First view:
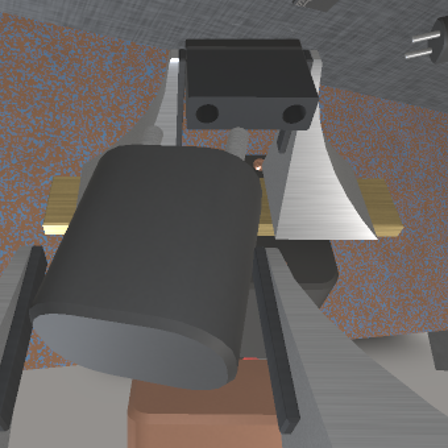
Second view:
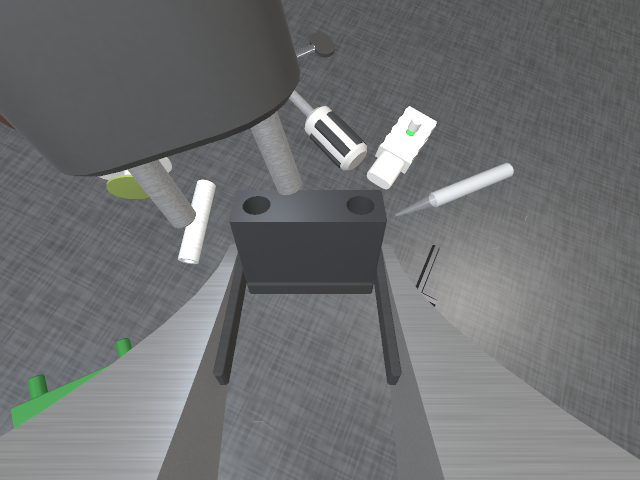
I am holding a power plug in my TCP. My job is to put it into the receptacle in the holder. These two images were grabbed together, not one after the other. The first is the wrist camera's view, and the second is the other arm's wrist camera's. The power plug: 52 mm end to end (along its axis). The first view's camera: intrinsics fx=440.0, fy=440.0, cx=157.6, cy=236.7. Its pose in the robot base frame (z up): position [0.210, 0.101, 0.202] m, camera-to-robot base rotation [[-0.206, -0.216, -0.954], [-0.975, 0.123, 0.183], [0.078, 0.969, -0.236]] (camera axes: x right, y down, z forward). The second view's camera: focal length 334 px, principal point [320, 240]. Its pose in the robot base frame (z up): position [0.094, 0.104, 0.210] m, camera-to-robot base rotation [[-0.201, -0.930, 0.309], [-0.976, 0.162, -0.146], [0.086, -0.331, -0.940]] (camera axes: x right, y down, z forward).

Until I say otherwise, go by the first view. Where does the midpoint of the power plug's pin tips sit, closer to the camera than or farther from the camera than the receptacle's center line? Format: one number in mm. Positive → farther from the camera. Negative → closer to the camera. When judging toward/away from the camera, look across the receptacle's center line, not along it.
0
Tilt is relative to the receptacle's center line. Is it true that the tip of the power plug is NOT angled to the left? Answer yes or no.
yes
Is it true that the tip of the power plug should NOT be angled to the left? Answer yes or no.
no
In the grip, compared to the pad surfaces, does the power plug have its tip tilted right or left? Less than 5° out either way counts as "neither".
right
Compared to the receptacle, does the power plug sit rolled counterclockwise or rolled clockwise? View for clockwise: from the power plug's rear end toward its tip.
counterclockwise
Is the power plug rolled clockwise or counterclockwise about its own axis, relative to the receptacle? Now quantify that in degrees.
counterclockwise, 9.7°
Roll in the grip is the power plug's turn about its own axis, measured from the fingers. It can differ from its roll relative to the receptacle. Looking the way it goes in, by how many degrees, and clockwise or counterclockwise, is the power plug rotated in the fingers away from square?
It's rotated 9.7° counterclockwise away from square.
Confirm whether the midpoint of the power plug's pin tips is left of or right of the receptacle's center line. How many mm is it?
left, 12 mm
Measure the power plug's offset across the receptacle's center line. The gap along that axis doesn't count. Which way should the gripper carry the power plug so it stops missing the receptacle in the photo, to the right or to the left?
It should carry it to the right.
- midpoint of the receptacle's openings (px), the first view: [250, 114]
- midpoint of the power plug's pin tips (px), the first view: [195, 132]
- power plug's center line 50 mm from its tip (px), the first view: [133, 340]
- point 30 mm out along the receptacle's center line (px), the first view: [270, 221]
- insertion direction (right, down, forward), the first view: [0.01, -0.81, 0.59]
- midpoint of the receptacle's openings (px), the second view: [308, 205]
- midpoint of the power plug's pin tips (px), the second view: [237, 204]
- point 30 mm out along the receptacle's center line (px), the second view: [301, 12]
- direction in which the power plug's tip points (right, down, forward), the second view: [0.24, 0.65, 0.72]
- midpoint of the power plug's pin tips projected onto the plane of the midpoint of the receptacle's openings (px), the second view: [240, 216]
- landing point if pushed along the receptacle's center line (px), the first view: [195, 124]
